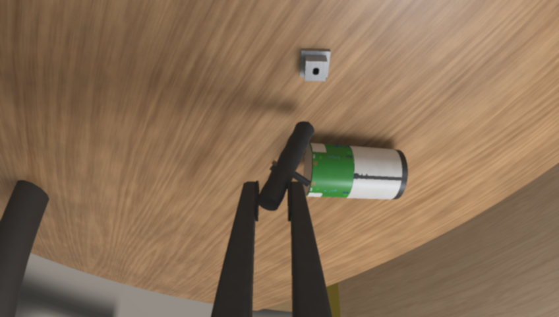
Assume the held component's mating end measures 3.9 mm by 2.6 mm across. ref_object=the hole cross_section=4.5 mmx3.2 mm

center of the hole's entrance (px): (315, 71)
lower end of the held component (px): (307, 123)
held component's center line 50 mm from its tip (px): (272, 193)
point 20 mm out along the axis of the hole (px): (319, 98)
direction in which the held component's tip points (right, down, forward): [0.37, -0.70, 0.62]
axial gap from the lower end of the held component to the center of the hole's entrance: 1.7 mm
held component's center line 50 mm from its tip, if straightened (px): (313, 203)
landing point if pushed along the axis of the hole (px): (307, 121)
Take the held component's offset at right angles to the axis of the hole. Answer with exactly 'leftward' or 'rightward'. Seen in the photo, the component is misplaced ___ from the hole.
leftward
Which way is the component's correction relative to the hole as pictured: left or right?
Right
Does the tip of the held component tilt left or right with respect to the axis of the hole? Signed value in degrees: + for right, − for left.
21
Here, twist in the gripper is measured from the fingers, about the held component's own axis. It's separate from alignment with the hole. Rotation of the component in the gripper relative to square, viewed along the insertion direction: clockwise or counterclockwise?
Clockwise
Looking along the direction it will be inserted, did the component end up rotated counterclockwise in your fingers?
No
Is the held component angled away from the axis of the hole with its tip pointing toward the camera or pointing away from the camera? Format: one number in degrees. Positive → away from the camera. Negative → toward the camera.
6
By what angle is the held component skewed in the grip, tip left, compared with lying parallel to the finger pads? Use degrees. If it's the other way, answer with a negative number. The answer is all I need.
-22
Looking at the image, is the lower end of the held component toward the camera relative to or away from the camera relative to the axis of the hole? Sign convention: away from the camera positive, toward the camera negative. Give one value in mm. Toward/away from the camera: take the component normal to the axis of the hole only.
33.2
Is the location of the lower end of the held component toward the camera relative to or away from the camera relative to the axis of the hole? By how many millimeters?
away, 33.2 mm
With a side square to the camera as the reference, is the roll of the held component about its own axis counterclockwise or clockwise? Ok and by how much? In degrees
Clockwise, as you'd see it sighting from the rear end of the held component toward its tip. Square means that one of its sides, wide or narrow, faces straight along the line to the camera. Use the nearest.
Hard to tell from this view: probably between 24 deg clockwise and 11 deg counterclockwise. A closer look or another angle would help.
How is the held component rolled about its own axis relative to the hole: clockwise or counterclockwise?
clockwise
